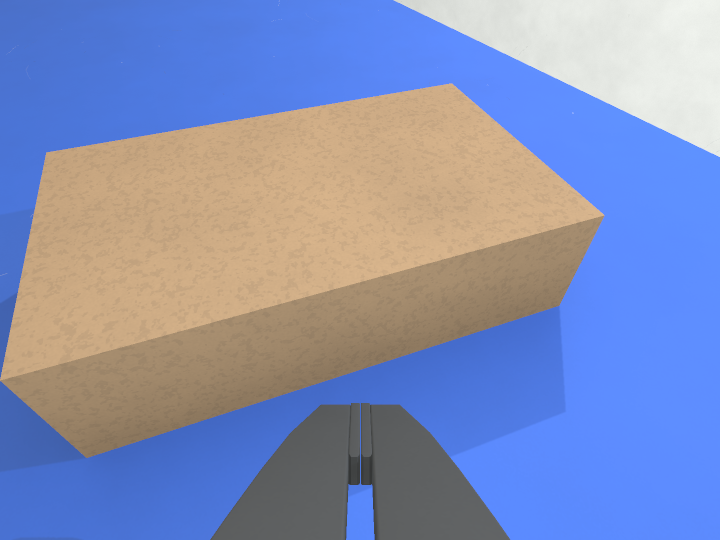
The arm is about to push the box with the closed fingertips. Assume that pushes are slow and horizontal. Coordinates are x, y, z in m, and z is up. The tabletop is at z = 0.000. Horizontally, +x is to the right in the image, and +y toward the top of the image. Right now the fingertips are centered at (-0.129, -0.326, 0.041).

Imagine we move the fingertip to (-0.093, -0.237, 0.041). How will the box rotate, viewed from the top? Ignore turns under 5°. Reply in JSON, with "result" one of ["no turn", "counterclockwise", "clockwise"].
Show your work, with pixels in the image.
The push goes from (360, 414) to (457, 186).
In the image, it goes mostly up.
The center of mass is at (308, 230). Projected to the push's height, it's at (304, 193).
The push's line passes right of the center of mass.
Pushing up, right of the center of mass, turns it counterclockwise.
Answer: {"result": "counterclockwise"}
